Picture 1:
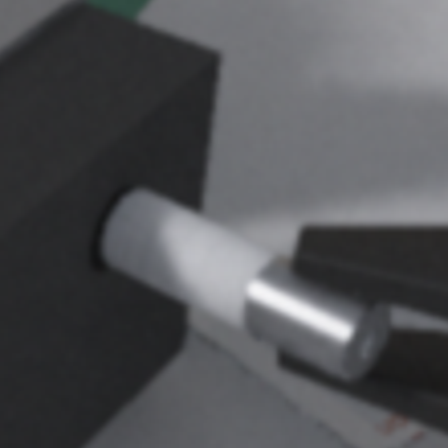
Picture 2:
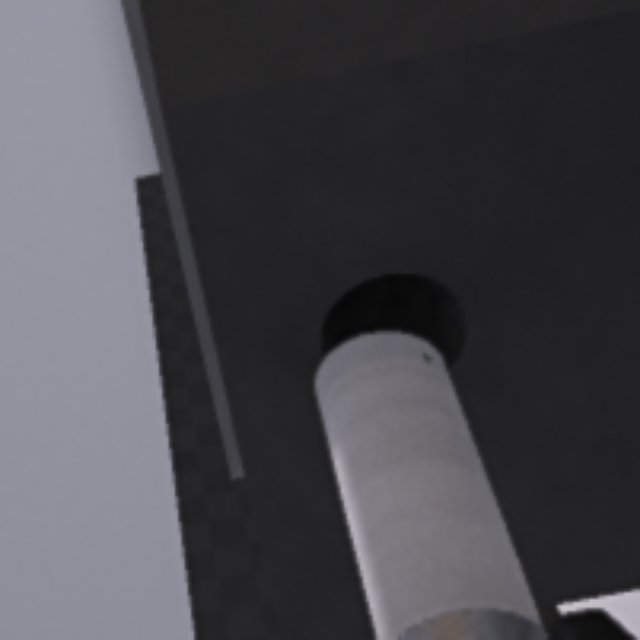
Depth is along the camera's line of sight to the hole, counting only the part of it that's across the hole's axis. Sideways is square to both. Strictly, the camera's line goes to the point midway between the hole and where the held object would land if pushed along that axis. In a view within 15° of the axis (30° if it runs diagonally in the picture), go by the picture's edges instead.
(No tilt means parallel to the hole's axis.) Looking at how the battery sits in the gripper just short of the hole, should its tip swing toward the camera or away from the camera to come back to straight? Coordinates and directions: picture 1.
Its tip should swing 7° toward the camera.
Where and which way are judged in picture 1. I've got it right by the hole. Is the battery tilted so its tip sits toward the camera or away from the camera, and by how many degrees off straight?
Tip away from the camera, 7°
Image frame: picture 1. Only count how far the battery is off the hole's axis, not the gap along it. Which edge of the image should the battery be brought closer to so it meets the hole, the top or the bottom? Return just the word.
bottom
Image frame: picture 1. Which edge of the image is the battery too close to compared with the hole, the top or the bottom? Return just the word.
top
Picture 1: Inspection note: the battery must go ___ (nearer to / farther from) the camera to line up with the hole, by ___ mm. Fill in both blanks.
Farther from, 3 mm
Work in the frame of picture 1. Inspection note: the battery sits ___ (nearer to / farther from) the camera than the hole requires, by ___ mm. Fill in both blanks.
Nearer to, 3 mm
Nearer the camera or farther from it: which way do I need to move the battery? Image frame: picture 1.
Farther from it.
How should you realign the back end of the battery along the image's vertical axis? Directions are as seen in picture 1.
Tilt it up
